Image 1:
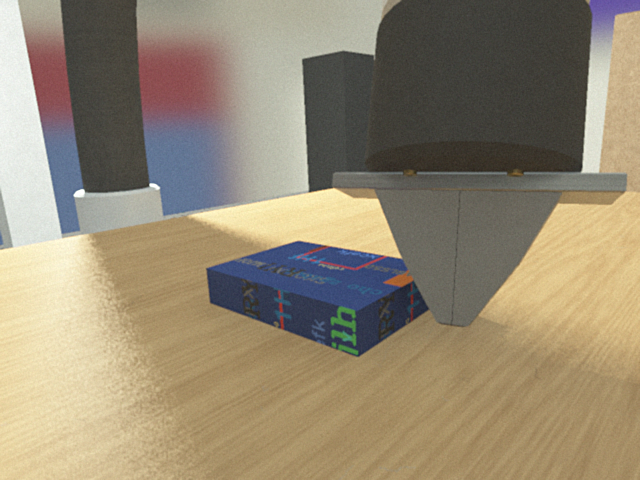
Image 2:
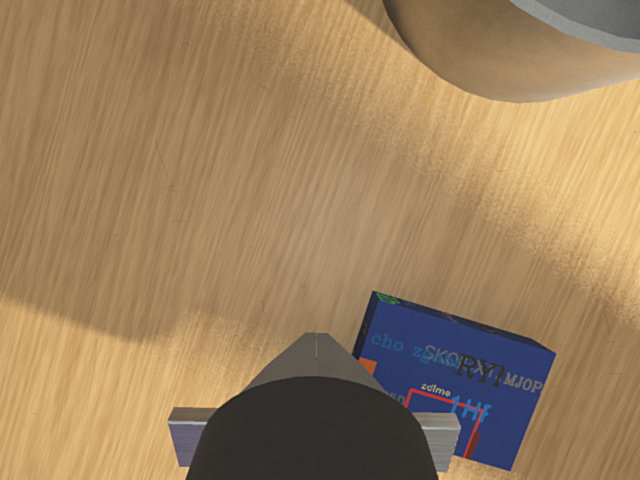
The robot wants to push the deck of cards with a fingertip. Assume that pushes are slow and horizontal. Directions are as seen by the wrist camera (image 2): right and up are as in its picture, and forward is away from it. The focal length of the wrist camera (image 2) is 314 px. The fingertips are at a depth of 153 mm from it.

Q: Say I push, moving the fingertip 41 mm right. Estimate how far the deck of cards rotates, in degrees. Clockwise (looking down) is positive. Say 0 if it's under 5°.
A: 10
